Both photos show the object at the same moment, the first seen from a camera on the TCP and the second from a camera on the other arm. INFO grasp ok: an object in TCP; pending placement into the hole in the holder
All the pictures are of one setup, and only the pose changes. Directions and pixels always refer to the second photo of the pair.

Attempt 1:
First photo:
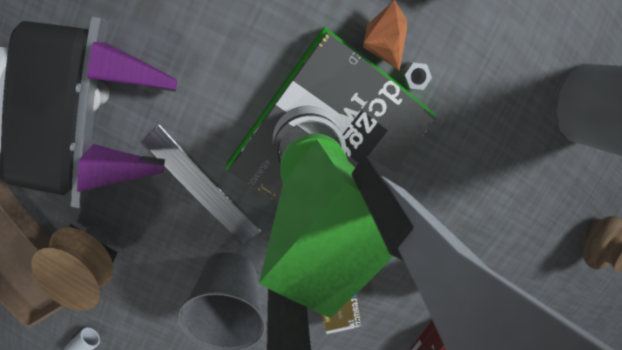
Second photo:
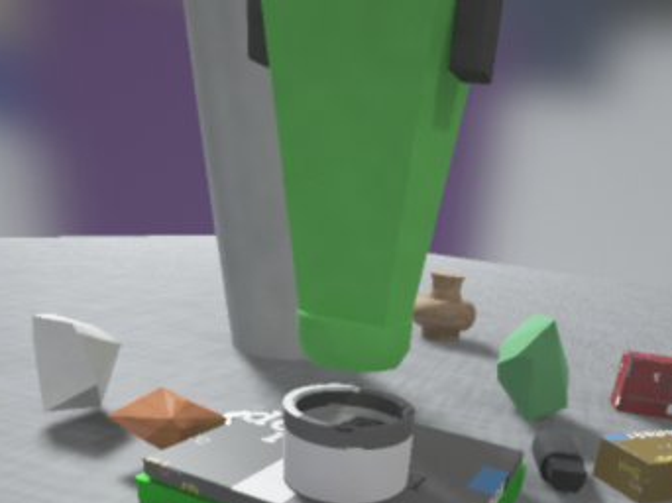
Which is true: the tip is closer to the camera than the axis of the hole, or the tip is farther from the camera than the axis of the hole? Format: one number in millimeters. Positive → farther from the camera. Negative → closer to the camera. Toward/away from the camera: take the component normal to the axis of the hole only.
0
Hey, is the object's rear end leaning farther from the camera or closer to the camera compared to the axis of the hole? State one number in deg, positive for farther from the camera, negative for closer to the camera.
0
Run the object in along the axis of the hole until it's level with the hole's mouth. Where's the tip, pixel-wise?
(350, 404)

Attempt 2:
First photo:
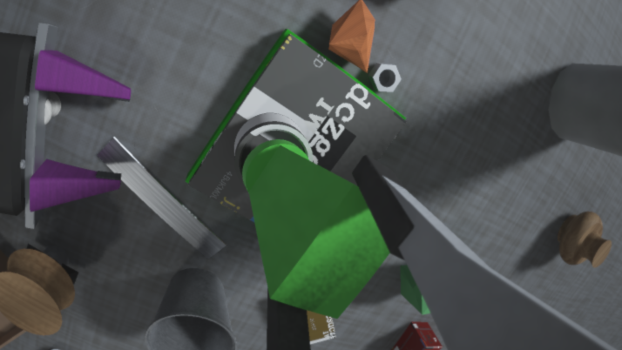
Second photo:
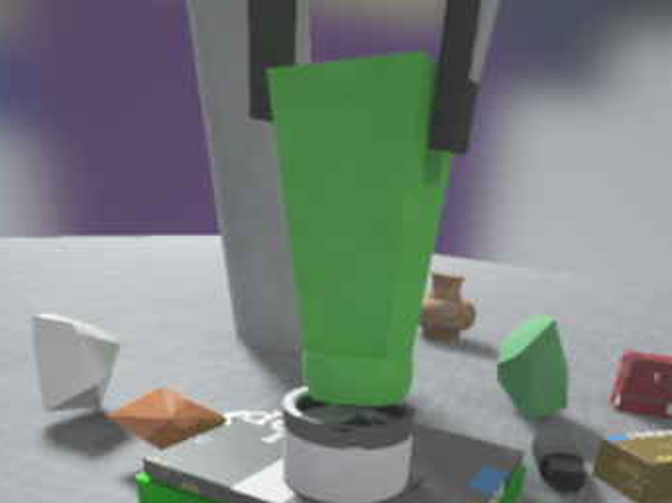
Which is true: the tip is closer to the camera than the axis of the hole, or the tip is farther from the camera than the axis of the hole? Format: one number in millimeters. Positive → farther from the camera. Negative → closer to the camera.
-1
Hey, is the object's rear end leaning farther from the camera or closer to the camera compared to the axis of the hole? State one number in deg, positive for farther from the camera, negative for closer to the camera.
10
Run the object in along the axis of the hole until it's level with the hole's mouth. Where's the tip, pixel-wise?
(356, 406)

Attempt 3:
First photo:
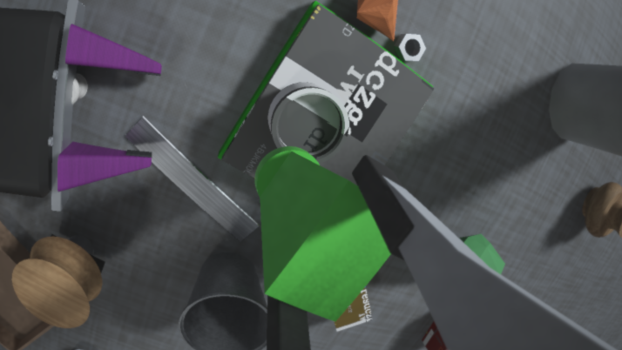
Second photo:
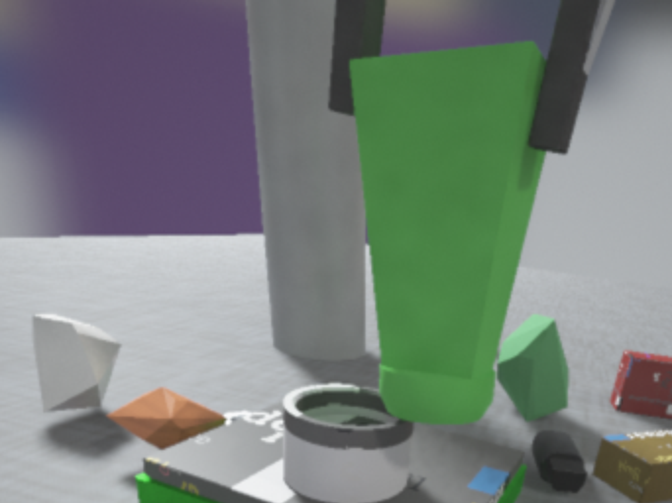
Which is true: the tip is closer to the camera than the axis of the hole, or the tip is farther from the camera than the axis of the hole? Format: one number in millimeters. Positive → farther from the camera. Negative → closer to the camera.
-10
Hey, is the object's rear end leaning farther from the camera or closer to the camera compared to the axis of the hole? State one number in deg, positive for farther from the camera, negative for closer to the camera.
5
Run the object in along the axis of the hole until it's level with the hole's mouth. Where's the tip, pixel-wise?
(433, 424)

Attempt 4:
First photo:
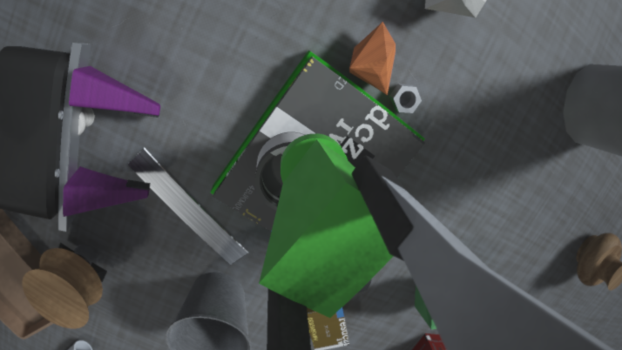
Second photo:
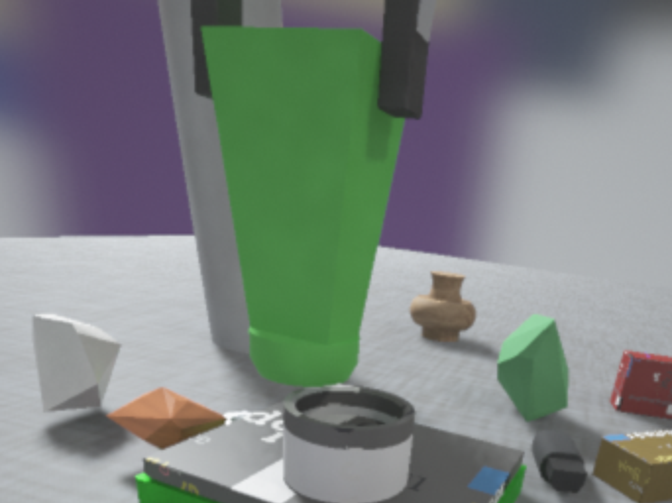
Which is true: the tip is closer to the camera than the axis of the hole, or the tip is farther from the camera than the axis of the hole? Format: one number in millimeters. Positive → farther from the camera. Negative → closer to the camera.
8
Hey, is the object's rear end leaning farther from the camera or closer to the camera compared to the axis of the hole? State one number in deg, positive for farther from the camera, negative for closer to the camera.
0
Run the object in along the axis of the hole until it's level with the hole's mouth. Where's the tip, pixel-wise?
(304, 392)

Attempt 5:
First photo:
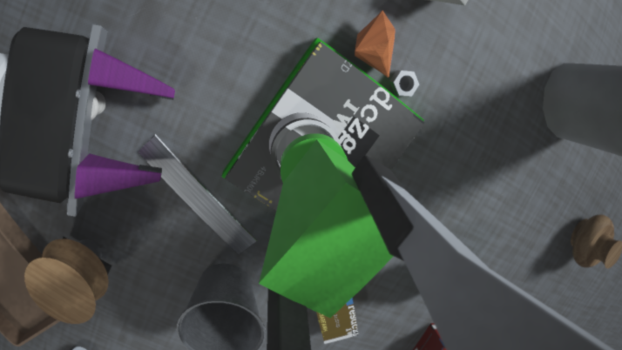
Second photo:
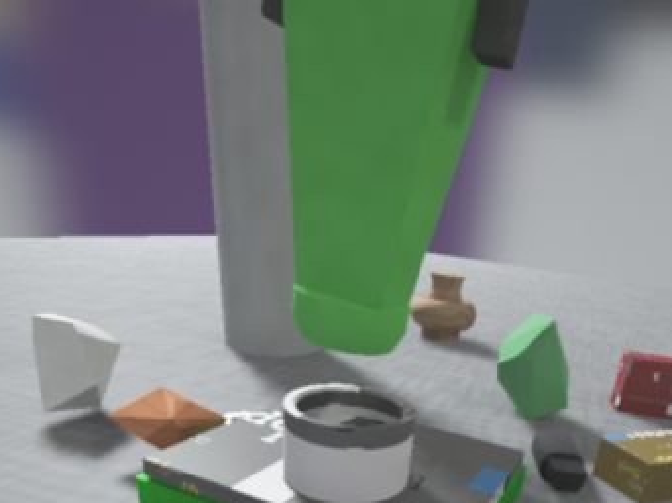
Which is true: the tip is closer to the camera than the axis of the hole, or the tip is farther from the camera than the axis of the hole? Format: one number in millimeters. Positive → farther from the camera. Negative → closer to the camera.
0
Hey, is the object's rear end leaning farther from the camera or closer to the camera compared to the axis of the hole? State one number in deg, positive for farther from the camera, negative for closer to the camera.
-3
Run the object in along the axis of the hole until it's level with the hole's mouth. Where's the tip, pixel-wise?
(343, 404)

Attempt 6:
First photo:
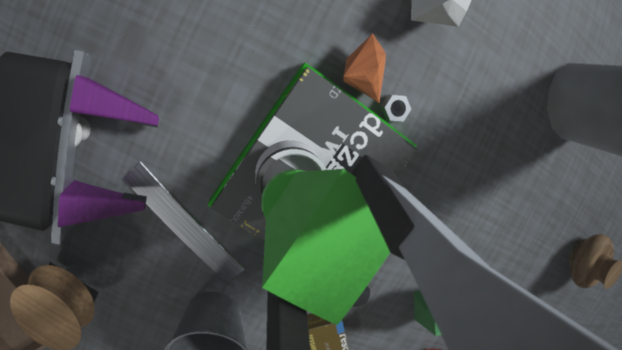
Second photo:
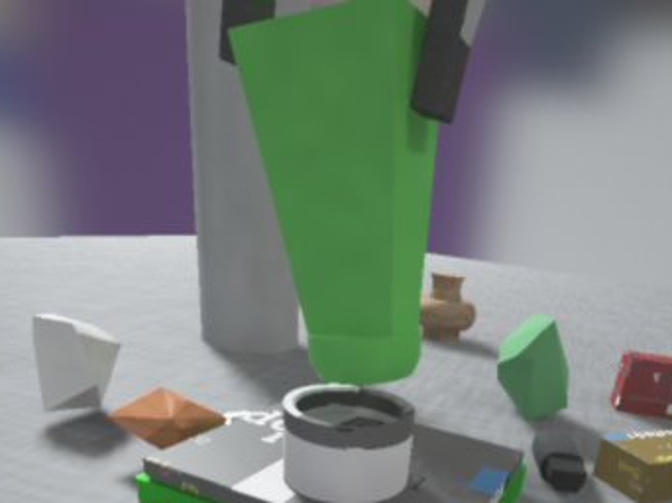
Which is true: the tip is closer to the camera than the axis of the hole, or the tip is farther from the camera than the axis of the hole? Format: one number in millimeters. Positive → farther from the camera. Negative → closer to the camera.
-1
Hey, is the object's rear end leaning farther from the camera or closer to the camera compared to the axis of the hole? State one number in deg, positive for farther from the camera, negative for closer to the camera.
3
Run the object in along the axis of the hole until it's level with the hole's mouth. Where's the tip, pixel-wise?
(364, 407)
